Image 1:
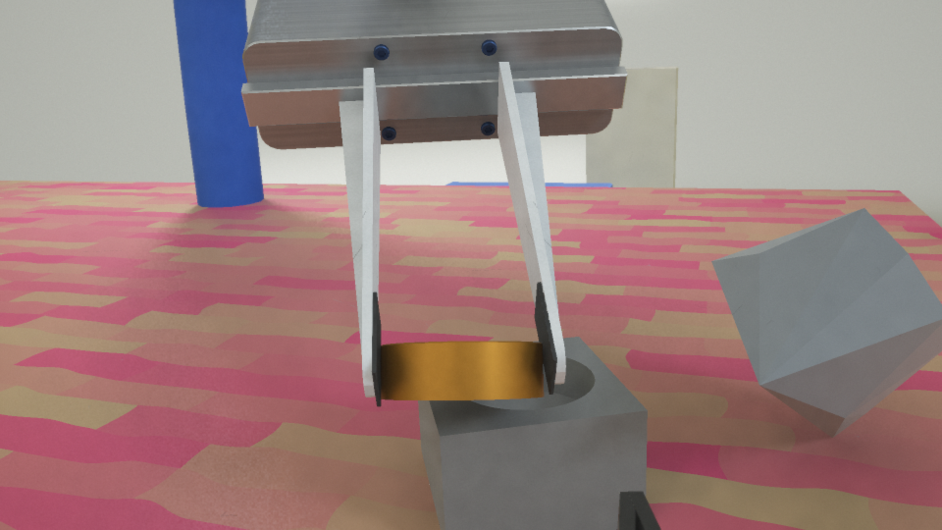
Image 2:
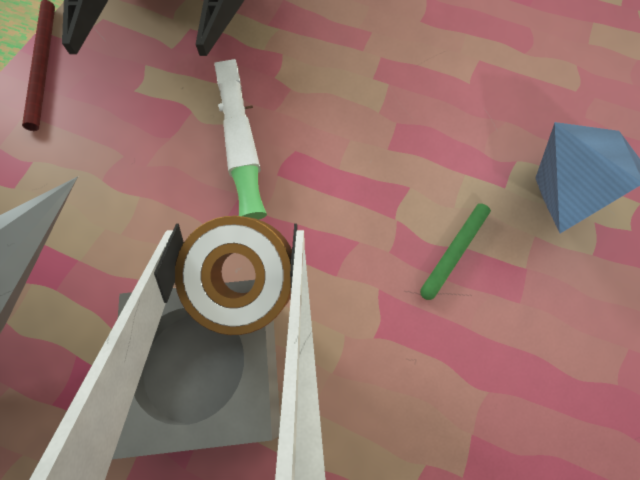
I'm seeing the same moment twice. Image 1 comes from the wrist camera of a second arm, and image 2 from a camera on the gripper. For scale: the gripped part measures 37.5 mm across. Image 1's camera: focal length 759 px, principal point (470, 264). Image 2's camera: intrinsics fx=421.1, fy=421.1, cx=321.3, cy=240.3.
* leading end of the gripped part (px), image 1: (462, 397)
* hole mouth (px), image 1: (523, 378)
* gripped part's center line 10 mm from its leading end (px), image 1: (461, 353)
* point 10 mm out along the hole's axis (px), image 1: (522, 344)
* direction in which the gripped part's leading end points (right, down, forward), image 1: [0.01, 0.99, -0.14]
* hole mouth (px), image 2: (187, 363)
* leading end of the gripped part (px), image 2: (242, 272)
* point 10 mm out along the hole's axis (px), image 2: (177, 359)
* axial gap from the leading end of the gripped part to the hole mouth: 9 mm
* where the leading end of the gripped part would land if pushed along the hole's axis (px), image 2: (246, 279)
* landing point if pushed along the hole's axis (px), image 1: (464, 433)
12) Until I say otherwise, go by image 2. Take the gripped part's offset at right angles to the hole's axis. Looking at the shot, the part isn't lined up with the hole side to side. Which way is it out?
Right
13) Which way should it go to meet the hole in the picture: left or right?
Left
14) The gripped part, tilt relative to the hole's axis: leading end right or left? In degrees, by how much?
3° right
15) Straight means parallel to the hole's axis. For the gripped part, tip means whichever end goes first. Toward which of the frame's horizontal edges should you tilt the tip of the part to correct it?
Toward the bottom edge
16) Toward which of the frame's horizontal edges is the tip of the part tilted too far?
Toward the top edge
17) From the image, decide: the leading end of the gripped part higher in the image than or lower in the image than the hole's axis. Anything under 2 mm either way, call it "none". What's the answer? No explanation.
higher
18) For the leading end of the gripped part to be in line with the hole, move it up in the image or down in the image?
down
